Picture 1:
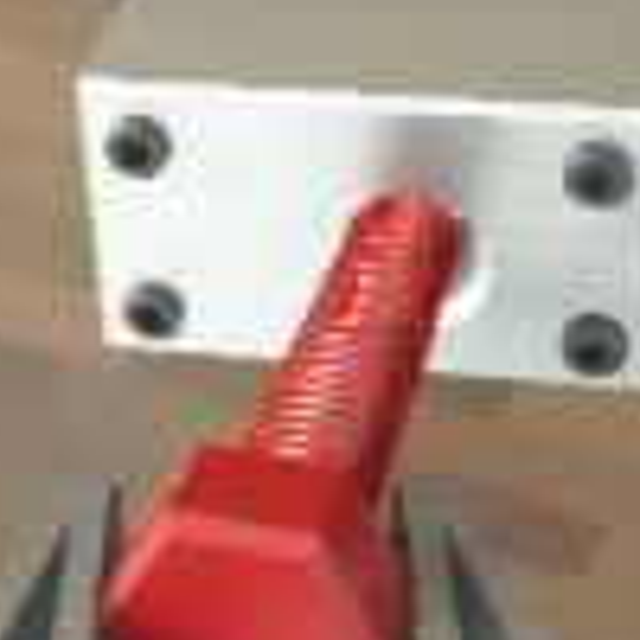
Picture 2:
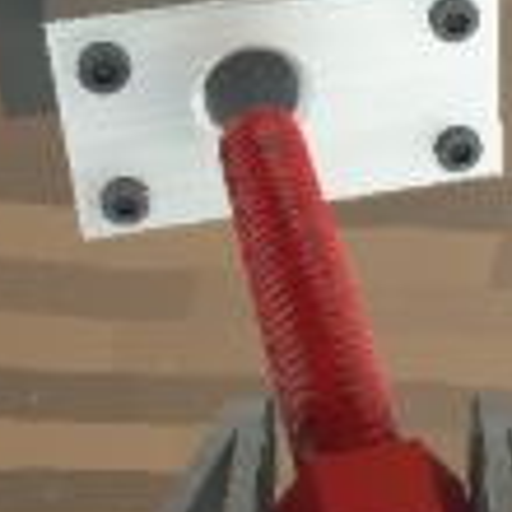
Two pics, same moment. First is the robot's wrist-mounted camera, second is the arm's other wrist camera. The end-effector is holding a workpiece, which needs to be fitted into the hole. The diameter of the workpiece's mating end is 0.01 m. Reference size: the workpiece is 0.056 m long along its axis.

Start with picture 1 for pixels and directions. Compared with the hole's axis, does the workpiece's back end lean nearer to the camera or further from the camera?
nearer
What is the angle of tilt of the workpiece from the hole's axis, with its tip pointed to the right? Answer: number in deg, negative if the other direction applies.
+4
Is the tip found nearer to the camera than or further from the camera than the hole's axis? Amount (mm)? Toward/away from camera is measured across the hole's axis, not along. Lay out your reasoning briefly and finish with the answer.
Picture 1: tip at (406, 242), hole at (411, 262)
Picture 2: tip at (259, 140), hole at (252, 98)
Let g be the gap along the axis, d the offset away from picture 1's camera, and s the offset to the right in picture 1
s ≈ -0.8 mm
In picture 1 it looks -1.6 mm out along the axis: 0.59 g + 0.81 d = -1.6
In picture 2 it looks 4.8 mm out along the axis: 0.5 g - 0.82 d - 0.27 s = 4.8
Solving: g = 2.7 mm, d = -3.9 mm
Answer: 3.9 mm nearer
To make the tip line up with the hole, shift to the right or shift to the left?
right
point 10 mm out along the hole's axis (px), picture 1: (396, 334)
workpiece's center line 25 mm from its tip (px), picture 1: (345, 386)
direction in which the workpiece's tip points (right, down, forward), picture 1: [0.25, -0.26, 0.93]
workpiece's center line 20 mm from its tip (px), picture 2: (296, 269)
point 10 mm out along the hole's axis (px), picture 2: (264, 144)
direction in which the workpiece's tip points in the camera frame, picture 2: [-0.25, -0.57, 0.78]
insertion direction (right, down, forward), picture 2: [-0.20, -0.42, 0.88]
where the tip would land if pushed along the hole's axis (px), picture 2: (256, 128)
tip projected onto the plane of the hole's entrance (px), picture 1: (410, 224)
